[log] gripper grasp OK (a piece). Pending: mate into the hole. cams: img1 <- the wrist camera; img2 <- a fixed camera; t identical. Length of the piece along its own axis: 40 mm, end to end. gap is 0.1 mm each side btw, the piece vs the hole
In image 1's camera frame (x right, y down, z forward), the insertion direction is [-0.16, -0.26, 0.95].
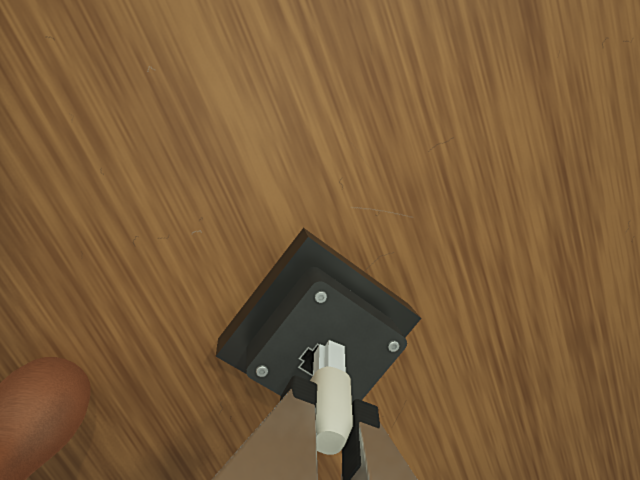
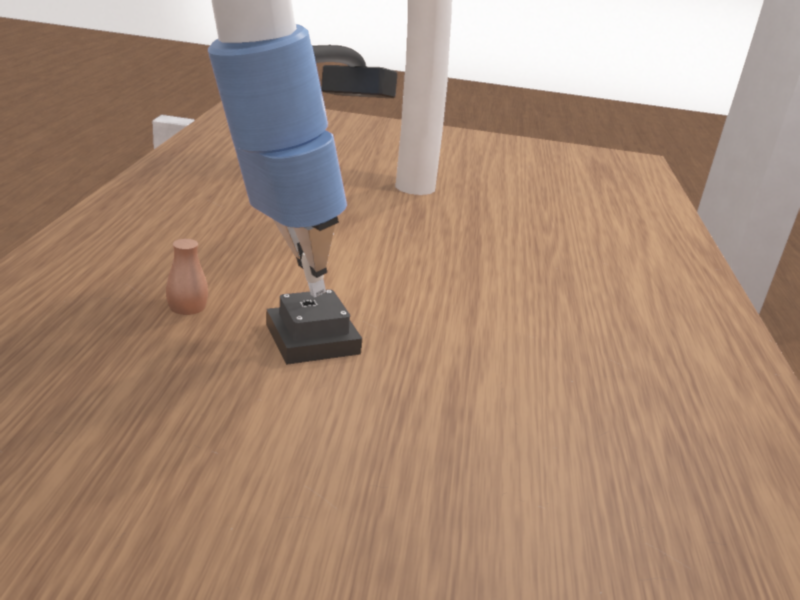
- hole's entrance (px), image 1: [315, 360]
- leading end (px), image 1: [329, 353]
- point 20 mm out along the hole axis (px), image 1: [323, 389]
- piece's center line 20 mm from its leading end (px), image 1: [329, 392]
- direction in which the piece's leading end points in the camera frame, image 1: [0.03, -0.43, 0.90]
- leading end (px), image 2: [318, 293]
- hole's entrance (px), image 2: [308, 303]
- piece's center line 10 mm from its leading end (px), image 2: [316, 283]
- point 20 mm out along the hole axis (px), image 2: [310, 283]
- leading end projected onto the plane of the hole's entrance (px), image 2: [318, 302]
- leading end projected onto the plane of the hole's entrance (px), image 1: [326, 342]

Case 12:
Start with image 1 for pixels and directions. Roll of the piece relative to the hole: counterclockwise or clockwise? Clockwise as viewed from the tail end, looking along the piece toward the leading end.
counterclockwise

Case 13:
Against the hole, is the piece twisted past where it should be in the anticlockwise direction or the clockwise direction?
anticlockwise

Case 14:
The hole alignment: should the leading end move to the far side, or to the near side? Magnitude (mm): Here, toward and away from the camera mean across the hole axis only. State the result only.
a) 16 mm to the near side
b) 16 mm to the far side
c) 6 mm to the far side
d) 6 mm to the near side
c

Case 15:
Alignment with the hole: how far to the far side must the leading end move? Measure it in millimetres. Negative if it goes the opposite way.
6

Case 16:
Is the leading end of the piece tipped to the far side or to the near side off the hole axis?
near side

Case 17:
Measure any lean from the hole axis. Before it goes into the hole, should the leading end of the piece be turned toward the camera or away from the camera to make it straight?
away

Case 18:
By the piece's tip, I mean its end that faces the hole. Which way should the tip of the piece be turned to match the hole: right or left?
Left

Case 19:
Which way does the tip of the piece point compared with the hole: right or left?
Right
